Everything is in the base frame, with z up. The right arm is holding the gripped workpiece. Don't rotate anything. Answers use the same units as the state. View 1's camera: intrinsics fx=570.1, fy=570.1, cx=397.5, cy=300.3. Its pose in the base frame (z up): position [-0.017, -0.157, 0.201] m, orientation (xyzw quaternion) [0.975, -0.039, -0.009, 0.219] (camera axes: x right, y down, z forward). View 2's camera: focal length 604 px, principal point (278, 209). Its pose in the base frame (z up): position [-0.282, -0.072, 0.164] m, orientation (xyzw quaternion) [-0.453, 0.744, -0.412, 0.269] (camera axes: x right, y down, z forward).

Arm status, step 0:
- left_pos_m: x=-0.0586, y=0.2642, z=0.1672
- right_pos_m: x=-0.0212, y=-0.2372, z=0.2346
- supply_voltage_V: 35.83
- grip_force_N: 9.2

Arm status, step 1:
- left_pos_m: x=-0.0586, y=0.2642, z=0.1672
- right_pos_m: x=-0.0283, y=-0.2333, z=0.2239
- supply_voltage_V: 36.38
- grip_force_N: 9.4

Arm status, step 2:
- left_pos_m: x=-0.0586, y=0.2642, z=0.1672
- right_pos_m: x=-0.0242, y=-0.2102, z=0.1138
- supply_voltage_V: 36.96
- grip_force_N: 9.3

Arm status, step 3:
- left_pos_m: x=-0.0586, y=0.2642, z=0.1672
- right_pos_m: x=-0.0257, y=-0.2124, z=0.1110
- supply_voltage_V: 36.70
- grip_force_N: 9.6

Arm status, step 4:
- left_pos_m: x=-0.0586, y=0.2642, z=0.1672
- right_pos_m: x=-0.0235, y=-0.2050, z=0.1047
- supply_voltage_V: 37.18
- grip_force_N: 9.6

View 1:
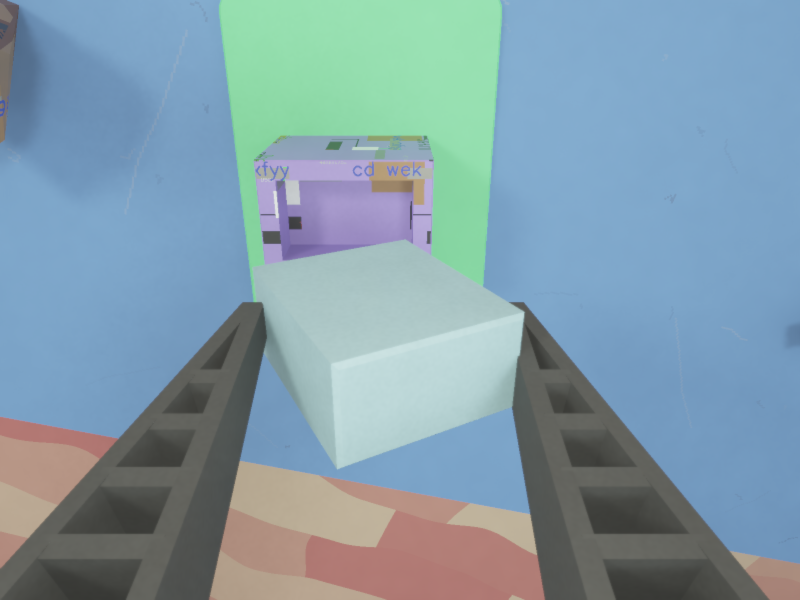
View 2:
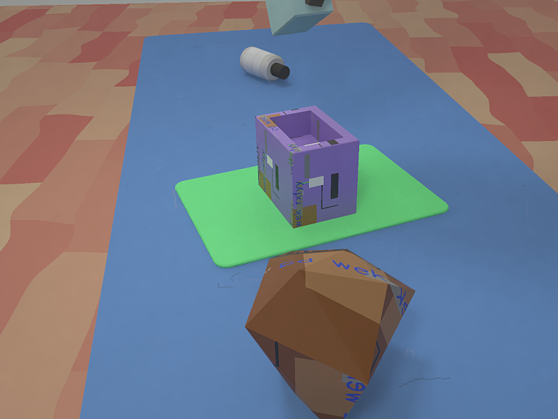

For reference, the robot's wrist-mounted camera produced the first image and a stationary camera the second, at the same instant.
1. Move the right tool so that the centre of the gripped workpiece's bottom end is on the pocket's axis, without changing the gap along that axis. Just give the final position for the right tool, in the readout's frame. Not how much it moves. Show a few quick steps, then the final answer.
Now at x=-0.0235, y=-0.2050, z=0.1047
Move by x=-0.0017, y=-0.0005, z=0.0000
x: -0.0235 - 0.0017 = -0.0252
y: -0.2050 - 0.0005 = -0.2055
z: 0.1047 + 0.0000 = 0.1047
Final answer: x=-0.0252, y=-0.2055, z=0.1047
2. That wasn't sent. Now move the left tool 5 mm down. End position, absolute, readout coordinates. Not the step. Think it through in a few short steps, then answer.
Now at x=-0.0586, y=0.2642, z=0.1672
Move by x=0.0000, y=0.0000, z=-0.0050
x: -0.0586 + 0.0000 = -0.0586
y: 0.2642 + 0.0000 = 0.2642
z: 0.1672 - 0.0050 = 0.1622
Final answer: x=-0.0586, y=0.2642, z=0.1622
